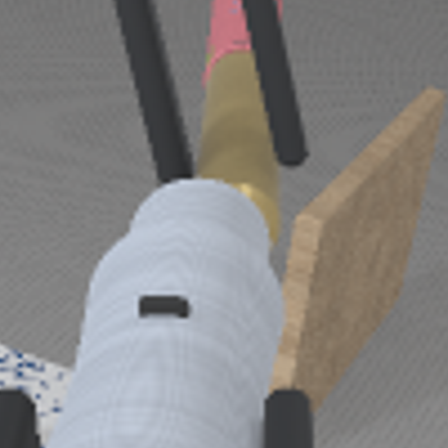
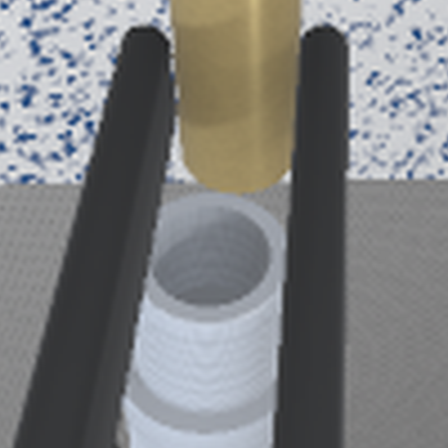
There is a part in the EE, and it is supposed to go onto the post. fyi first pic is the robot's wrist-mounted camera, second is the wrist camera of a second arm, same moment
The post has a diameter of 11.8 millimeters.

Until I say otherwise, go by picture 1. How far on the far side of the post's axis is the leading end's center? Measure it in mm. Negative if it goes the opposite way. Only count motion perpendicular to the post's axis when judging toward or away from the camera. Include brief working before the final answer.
Picture 1: leading end at (200, 242), post at (235, 230)
Picture 2: leading end at (210, 254), post at (239, 156)
Let g be the gap along the axis, d the offset away from picture 1's camera, and s the offset to the right in picture 1
s ≈ -4.3 mm
In picture 1 it looks 1.6 mm out along the axis: 0.46 g + 0.89 d + 0.02 s = 1.6
In picture 2 it looks 10.1 mm out along the axis: 0.61 g - 0.77 d - 0.17 s = 10.1
Solving: g = 10.7 mm, d = -3.7 mm
So: -3.7
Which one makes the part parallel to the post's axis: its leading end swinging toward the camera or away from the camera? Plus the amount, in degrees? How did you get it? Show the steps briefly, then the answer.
If it were straight, the part would be seen about 28° from end-on
It's seen about 26° from end-on
Its tail end leans 28 - 26 = 2° toward the camera, so its leading end points away from the camera
So: toward, 2 deg
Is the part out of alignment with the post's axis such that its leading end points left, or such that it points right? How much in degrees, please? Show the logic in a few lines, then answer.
Leading end at (200, 242)
30 mm back along its center line: (174, 369)
If it were straight, that would be at (186, 378)
The difference has a component of 12.9 px left
At about 9.81 px/mm, that's 12.9 / 9.81 = 1.3 mm
Its tail end leans asin(1.3 / 30) = 2° that way, so its leading end points right
So: right, 2 deg
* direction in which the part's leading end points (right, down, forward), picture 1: [0.03, -0.50, 0.86]
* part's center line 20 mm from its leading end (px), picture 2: (209, 357)
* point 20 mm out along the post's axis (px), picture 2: (242, 265)
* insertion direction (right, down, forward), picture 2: [0.06, -0.70, -0.71]
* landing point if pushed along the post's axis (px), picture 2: (206, 194)
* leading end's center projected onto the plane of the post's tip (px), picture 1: (204, 203)
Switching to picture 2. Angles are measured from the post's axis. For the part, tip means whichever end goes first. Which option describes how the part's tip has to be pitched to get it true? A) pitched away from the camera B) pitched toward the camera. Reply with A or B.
B
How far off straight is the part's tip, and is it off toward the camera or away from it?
2°, away from the camera
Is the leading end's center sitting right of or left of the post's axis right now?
left
